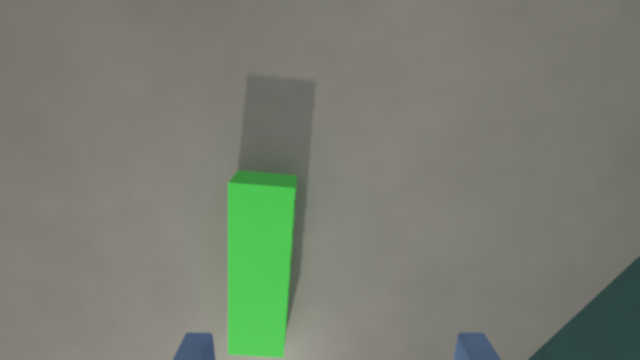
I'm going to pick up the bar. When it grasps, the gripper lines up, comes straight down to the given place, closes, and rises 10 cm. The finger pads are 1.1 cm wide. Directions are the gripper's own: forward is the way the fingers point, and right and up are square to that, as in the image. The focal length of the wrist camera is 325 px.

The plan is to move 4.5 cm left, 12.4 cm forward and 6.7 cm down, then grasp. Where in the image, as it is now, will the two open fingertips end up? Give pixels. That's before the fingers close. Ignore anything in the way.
[211, 289] and [324, 290]

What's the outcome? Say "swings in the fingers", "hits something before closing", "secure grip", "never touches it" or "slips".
secure grip
